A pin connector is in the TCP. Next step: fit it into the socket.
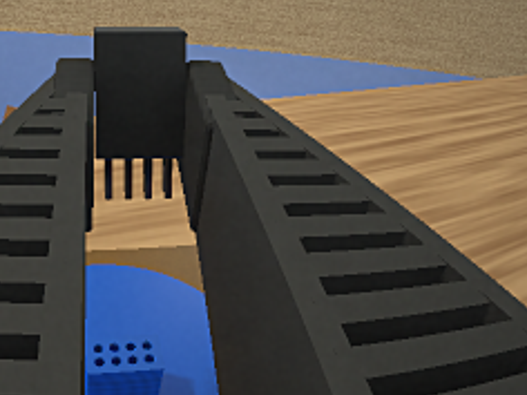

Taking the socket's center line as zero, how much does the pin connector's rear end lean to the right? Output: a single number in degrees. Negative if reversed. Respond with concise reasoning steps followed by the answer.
Tip at (137, 194)
20 mm back along its center line: (138, 85)
If it were straight, that would be at (144, 98)
The difference has a component of 6.9 px to the left
At about 6.06 px/mm, that's 6.9 / 6.06 = 1.1 mm
Its rear end leans asin(1.1 / 20) = 3° that way, so its tip points to the right
Final answer: -3
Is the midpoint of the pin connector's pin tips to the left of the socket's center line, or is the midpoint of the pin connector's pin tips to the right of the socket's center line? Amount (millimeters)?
0.2 mm right
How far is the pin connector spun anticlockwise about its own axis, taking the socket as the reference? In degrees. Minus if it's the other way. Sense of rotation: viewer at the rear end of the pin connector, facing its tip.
-4
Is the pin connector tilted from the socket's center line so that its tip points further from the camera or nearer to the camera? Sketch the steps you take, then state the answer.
If it were straight, the pin connector would be seen about 50° from end-on
It's seen about 67° from end-on
Its rear end leans 67 - 50 = 17° further from the camera, so its tip points nearer to the camera
Final answer: Nearer
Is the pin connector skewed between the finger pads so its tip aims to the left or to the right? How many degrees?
1 degree right
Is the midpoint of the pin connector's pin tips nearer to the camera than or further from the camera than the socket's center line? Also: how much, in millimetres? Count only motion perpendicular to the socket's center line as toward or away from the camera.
9.7 mm further
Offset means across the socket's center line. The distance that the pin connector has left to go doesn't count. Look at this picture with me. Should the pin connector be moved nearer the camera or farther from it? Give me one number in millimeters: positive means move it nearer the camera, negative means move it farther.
+9.7 mm
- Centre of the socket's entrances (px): (123, 353)
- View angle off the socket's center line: 34 degrees
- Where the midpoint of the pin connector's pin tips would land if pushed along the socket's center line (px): (127, 318)
